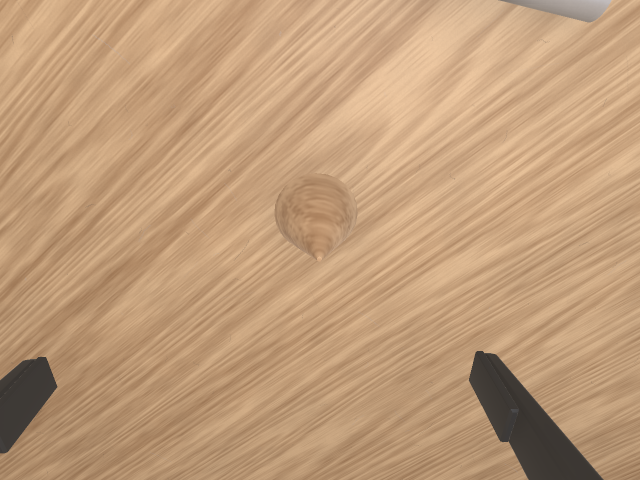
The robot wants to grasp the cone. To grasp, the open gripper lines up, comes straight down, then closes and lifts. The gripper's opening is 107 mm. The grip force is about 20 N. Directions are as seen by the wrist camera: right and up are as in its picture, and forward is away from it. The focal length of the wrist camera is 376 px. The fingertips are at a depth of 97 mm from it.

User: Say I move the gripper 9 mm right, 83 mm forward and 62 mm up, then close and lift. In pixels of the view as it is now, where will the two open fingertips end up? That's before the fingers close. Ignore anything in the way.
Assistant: (196, 177) and (421, 178)

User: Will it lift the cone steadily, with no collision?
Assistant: No
